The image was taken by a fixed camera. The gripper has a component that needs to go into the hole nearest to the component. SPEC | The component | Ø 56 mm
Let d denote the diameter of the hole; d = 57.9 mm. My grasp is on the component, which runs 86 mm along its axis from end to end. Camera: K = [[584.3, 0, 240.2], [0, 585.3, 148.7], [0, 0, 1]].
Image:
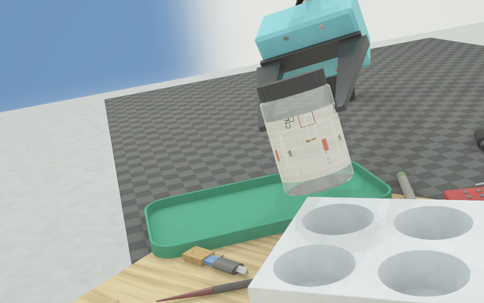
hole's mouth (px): (337, 218)
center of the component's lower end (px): (319, 184)
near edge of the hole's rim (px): (339, 234)
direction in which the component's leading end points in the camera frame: [0.29, 0.95, 0.12]
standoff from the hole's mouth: 33.4 mm
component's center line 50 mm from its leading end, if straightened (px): (313, 123)
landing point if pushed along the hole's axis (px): (323, 222)
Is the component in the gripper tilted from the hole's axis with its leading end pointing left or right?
right
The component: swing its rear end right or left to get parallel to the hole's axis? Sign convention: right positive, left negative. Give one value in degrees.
10
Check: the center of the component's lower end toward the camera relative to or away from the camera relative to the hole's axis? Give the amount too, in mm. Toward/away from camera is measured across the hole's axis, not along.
toward, 5.9 mm
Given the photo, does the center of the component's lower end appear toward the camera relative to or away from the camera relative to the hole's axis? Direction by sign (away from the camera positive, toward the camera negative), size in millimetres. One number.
-5.9
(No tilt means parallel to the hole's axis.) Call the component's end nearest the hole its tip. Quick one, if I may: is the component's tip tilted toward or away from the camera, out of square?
Toward
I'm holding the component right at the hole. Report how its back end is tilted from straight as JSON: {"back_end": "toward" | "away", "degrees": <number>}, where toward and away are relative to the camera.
{"back_end": "away", "degrees": 9}
